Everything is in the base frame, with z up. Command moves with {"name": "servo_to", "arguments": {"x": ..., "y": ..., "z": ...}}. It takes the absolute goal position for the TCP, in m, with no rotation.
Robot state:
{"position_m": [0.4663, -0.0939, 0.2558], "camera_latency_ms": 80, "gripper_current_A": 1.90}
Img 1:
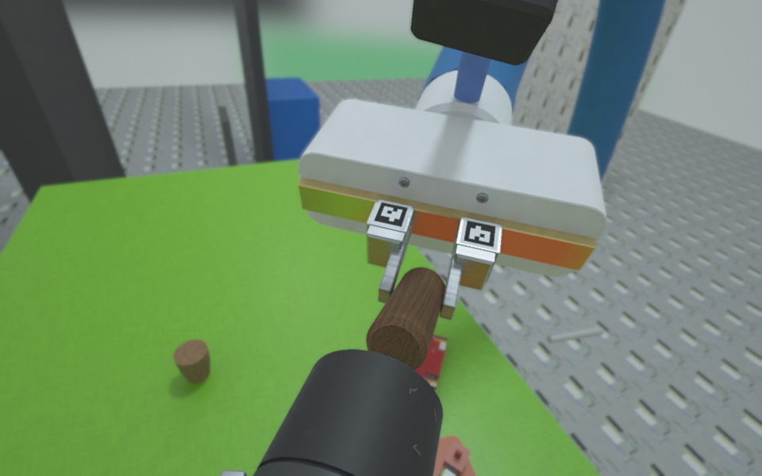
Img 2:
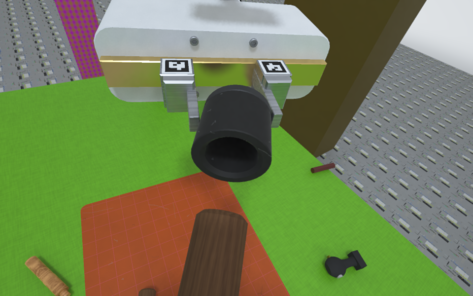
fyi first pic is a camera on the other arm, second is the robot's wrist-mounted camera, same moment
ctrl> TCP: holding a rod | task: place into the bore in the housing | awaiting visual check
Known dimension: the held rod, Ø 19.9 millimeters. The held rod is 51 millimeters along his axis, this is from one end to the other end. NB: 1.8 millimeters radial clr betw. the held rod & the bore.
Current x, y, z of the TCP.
[0.4663, -0.0939, 0.2558]

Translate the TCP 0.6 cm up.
{"name": "servo_to", "arguments": {"x": 0.4663, "y": -0.0939, "z": 0.2618}}
